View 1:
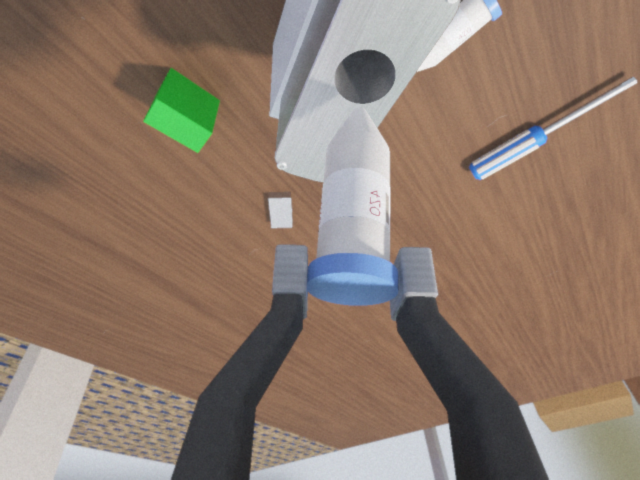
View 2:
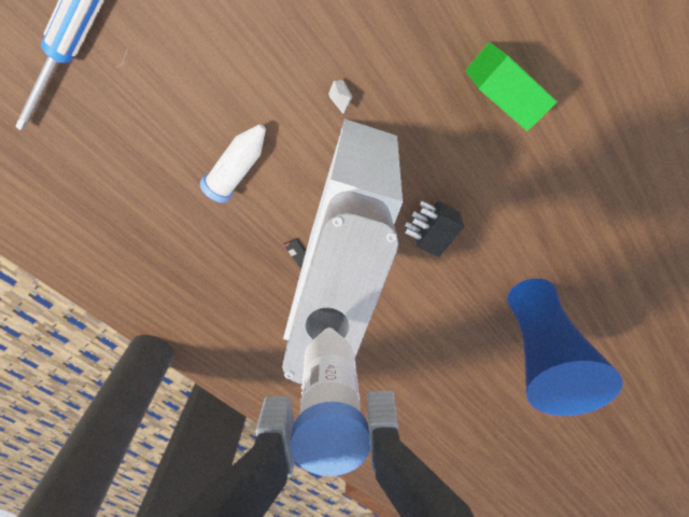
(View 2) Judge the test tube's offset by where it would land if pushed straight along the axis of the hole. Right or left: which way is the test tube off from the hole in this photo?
It's off to the right.
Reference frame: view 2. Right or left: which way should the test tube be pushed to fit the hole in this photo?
It should be pushed to the left.
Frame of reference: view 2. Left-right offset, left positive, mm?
-1.2 mm
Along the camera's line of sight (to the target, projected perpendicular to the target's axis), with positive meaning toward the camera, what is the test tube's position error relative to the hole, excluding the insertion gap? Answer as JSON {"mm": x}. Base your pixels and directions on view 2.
{"mm": 5.7}
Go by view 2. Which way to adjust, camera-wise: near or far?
Far.
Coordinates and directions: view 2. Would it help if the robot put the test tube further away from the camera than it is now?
Yes
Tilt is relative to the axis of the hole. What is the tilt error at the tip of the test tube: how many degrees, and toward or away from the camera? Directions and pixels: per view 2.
4° away from the camera
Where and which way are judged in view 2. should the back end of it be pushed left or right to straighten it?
left
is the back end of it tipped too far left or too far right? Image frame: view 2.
right
